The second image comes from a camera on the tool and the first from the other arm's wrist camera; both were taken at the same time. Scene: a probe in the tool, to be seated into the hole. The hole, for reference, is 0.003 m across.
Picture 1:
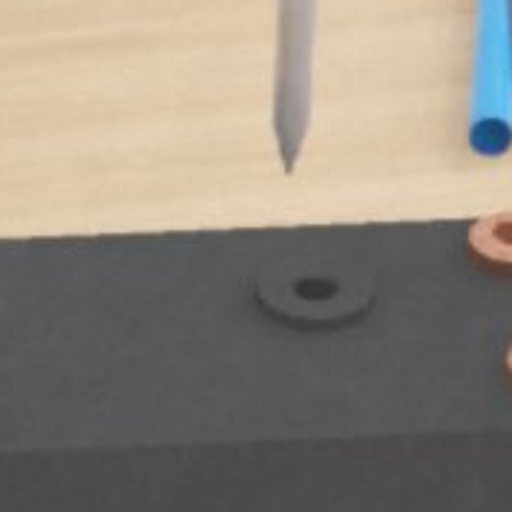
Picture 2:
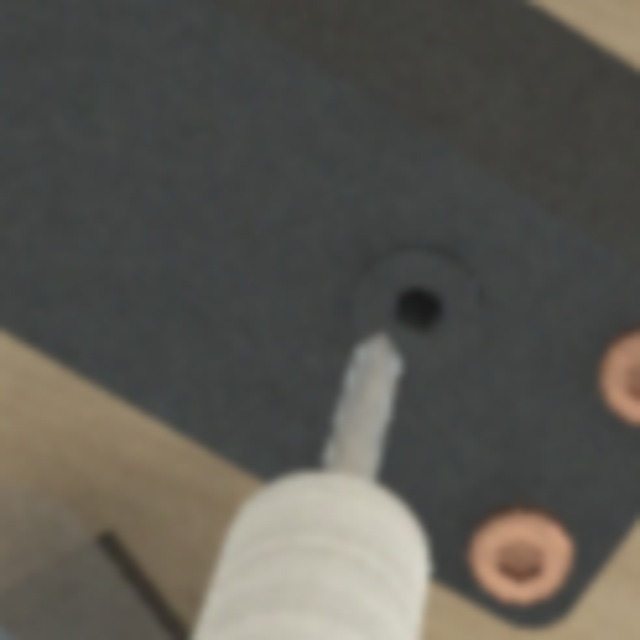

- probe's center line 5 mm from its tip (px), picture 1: (291, 107)

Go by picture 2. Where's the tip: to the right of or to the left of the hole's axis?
left

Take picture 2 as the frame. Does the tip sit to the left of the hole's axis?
yes

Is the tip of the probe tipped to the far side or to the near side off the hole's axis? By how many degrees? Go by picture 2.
0°

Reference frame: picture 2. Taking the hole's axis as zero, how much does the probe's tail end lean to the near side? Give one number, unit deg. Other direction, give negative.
0

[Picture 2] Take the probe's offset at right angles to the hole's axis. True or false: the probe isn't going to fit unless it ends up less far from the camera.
False

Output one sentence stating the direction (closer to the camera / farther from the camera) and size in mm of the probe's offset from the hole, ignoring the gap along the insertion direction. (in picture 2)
The probe is 1.5 mm closer to the camera.
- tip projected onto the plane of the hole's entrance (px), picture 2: (395, 282)
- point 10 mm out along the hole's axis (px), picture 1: (323, 160)
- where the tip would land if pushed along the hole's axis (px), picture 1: (282, 281)
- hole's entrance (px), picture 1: (315, 286)
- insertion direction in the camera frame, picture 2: [0.00, -0.34, 0.94]
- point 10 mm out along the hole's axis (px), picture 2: (404, 375)
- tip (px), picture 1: (288, 173)
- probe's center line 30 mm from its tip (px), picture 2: (321, 586)

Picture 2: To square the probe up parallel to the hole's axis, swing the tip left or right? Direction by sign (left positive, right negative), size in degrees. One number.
0

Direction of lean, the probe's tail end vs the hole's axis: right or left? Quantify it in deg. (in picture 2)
0°
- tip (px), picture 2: (382, 336)
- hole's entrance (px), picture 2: (417, 310)
